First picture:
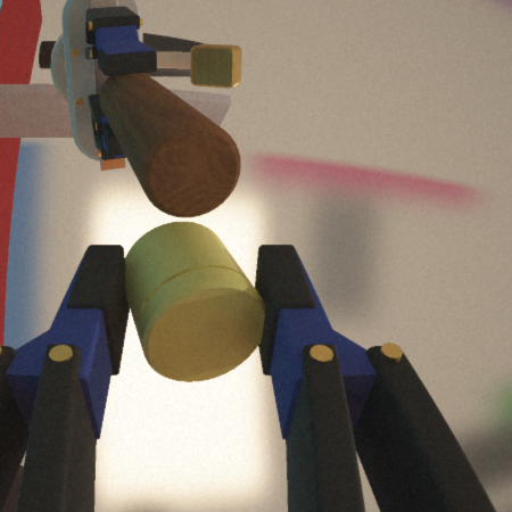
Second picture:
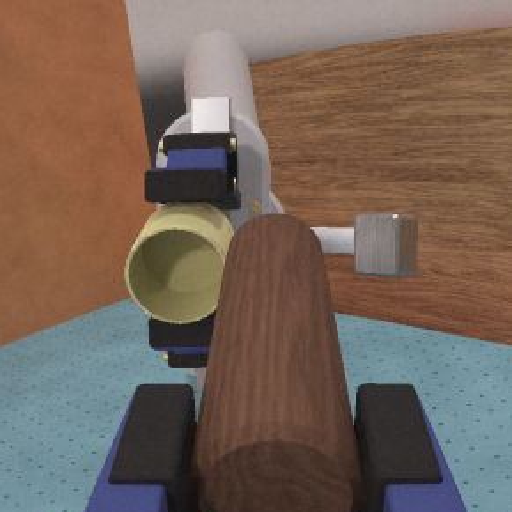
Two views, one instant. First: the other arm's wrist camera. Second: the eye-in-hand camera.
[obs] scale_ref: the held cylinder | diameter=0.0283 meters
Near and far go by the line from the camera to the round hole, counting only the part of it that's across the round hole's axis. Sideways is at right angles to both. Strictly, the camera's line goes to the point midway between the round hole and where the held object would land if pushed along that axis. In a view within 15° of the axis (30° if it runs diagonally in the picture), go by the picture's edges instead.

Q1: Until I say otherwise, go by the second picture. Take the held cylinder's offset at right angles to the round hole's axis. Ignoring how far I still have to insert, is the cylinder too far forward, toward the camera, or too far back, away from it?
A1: It's too far forward.
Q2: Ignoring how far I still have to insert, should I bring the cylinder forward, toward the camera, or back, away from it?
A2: I should bring it back.
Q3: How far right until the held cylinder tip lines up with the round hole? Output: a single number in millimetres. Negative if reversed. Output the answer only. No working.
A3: -27.7
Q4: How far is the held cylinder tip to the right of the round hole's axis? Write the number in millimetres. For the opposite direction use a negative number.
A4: 27.7
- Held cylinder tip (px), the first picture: (194, 173)
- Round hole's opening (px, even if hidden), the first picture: (175, 269)
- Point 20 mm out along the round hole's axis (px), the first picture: (159, 237)
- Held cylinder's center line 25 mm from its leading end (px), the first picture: (171, 146)
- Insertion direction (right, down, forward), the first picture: [0.28, 0.56, -0.78]
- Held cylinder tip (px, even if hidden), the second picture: (275, 256)
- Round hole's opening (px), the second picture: (177, 276)
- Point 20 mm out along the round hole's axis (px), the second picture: (168, 303)
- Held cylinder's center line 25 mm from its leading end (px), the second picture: (275, 288)
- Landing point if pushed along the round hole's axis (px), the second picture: (275, 256)
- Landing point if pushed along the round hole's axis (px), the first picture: (194, 173)
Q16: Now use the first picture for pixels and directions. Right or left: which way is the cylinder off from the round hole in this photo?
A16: It's off to the right.
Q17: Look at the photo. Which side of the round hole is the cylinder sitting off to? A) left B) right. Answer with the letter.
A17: B
